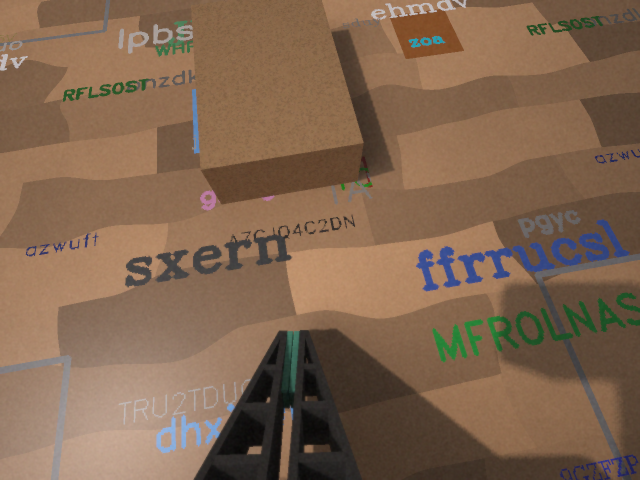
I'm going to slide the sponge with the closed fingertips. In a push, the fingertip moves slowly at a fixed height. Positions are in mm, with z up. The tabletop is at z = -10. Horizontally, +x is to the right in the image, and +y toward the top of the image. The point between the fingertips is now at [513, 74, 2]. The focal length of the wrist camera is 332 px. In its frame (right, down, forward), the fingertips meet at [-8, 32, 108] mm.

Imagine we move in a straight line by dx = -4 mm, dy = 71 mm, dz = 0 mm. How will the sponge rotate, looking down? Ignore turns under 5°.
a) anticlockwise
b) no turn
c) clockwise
b

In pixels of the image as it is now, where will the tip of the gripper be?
[289, 157]

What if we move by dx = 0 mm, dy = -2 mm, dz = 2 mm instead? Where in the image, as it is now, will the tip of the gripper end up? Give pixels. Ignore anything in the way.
[293, 343]

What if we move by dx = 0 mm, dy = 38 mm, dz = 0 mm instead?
[297, 232]

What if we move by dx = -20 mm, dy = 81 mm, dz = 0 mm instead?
[252, 138]

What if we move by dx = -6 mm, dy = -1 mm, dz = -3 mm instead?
[277, 343]

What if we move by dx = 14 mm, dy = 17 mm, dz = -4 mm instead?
[335, 289]

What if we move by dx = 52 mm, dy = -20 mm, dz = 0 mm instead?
[465, 408]
